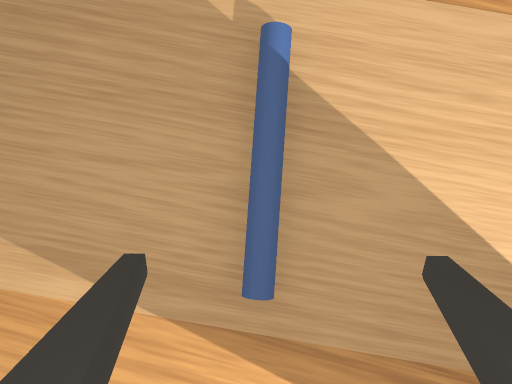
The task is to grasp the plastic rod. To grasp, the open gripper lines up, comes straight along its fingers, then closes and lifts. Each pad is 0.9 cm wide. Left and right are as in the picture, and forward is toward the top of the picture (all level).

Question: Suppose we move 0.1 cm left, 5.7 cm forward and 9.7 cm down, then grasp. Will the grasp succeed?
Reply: No.

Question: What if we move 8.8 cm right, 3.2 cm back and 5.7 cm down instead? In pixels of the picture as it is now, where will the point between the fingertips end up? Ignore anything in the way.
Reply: (470, 319)

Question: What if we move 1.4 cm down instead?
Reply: (282, 259)

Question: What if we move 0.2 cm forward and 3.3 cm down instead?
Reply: (278, 248)
